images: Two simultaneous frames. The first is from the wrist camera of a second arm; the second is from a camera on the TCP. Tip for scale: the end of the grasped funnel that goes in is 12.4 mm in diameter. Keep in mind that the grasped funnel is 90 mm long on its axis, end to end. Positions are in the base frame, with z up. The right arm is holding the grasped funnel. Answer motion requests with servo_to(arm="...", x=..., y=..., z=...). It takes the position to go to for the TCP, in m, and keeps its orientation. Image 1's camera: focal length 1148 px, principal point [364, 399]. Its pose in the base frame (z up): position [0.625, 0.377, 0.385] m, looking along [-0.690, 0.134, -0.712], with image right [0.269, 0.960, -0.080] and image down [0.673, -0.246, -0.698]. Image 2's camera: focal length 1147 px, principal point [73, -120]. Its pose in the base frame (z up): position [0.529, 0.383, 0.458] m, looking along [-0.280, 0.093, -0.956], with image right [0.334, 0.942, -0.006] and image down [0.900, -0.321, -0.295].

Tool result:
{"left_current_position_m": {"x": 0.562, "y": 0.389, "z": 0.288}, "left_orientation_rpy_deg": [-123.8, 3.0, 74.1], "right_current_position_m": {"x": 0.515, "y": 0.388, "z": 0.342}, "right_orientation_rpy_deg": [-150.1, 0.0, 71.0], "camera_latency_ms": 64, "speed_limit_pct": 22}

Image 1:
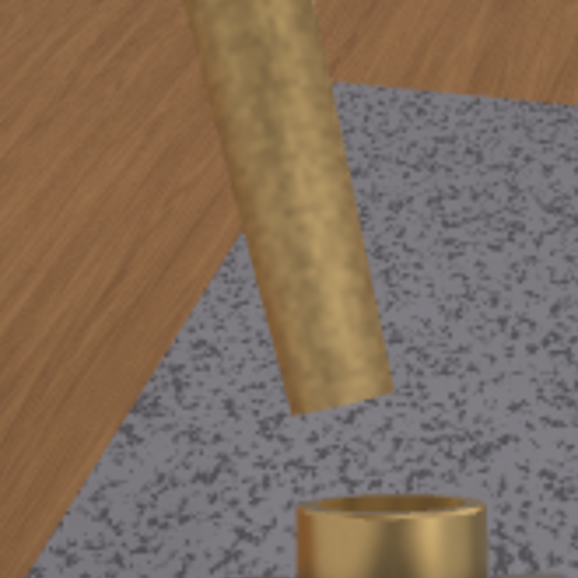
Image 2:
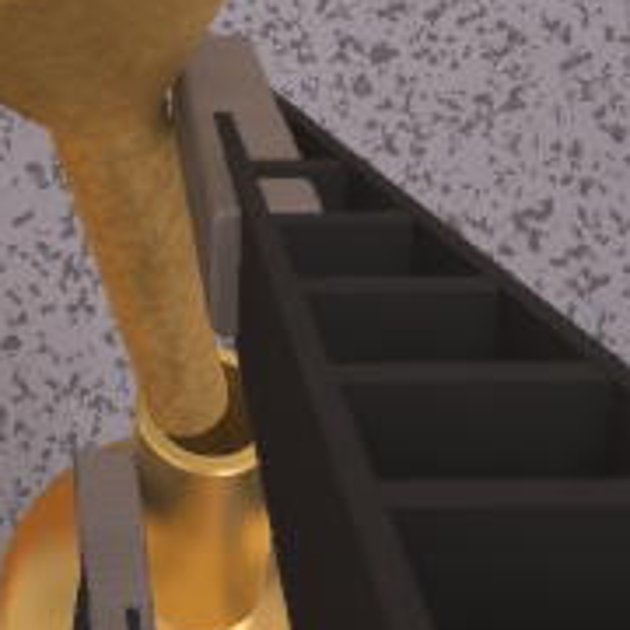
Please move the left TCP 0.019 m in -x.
servo_to(arm="left", x=0.543, y=0.389, z=0.288)
